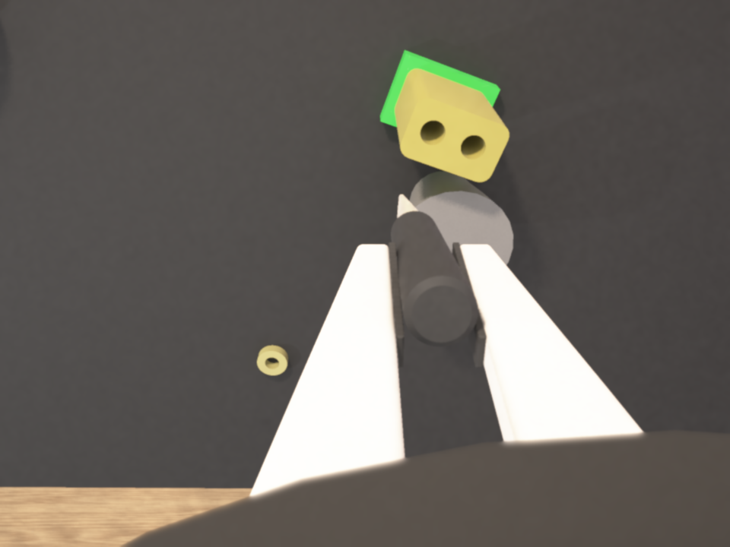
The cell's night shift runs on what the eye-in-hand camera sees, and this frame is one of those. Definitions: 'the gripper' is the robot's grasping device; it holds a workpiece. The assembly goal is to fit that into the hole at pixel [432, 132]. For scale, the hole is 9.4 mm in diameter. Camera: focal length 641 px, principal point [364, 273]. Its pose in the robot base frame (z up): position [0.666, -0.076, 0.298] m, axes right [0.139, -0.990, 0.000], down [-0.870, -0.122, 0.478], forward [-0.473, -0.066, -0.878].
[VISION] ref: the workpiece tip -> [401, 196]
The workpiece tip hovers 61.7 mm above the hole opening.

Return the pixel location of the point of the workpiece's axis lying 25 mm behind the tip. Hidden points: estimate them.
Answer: [406, 211]
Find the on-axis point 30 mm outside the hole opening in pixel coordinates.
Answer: [441, 158]
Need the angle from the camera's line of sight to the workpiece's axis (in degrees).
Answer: 9
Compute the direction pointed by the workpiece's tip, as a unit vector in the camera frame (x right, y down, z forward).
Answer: [0.01, -0.26, 0.97]
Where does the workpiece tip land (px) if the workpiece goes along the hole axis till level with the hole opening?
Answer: [393, 135]
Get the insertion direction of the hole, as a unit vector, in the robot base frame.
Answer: [0.00, 0.00, -1.00]
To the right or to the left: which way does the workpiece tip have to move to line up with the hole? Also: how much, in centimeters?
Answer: 1.4 cm right
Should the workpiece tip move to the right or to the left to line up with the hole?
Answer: Right
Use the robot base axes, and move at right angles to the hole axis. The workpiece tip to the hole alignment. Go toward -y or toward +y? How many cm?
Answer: 1.4 cm -y
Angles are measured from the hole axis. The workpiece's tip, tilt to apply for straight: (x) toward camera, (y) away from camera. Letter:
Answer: x
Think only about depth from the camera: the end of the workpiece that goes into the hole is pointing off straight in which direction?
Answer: Away from the camera
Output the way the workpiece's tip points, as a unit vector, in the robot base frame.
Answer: [-0.23, -0.04, -0.97]
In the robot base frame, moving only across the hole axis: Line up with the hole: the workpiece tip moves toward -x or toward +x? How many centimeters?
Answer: 0.3 cm +x
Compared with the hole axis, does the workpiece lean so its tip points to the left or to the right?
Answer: Left
